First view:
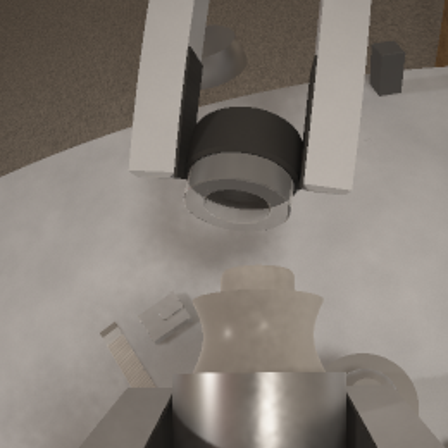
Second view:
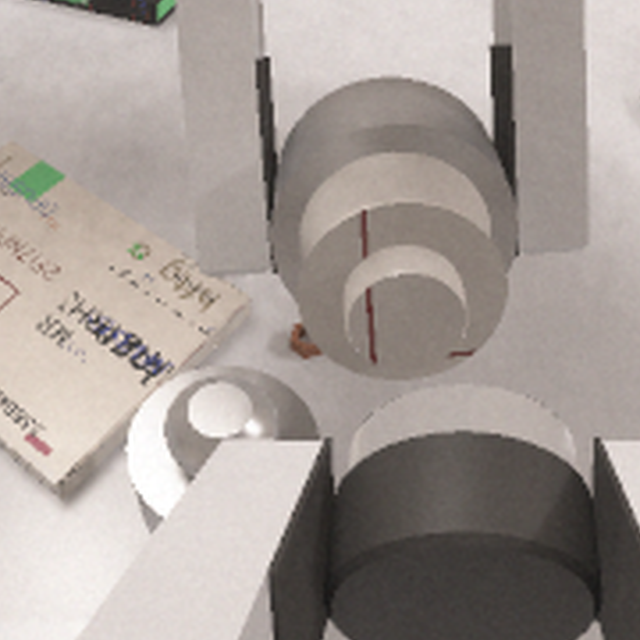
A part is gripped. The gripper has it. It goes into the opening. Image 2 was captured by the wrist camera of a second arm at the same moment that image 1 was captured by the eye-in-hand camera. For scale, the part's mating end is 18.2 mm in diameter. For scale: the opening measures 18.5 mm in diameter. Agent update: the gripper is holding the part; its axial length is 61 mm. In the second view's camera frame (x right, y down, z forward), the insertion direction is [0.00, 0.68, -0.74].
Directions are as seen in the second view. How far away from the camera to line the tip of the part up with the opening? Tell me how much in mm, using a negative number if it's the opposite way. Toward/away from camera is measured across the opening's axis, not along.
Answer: +5.0

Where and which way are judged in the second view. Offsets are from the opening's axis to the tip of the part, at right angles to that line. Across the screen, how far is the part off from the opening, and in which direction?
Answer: 8.3 mm to the left

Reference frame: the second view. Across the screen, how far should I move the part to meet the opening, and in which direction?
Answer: 8.3 mm to the right

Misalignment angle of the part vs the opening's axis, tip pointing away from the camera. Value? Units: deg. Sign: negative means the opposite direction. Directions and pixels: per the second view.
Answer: -8

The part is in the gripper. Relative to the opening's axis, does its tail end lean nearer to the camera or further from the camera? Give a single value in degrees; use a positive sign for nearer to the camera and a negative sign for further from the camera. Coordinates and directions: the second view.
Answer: -8

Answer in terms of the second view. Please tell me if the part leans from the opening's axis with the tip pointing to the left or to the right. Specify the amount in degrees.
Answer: 7 degrees right
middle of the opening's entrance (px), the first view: [236, 207]
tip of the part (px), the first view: [257, 273]
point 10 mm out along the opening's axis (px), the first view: [232, 240]
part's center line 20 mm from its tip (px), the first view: [258, 354]
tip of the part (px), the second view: [407, 324]
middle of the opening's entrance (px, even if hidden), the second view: [462, 459]
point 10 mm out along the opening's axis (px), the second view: [462, 404]
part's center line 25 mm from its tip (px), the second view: [395, 238]
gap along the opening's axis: 20.8 mm
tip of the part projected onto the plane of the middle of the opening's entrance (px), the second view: [400, 433]
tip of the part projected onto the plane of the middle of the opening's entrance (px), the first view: [266, 201]

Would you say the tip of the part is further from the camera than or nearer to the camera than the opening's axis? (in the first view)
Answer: nearer

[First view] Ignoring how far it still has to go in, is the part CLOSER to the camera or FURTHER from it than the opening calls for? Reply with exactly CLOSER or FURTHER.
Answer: CLOSER
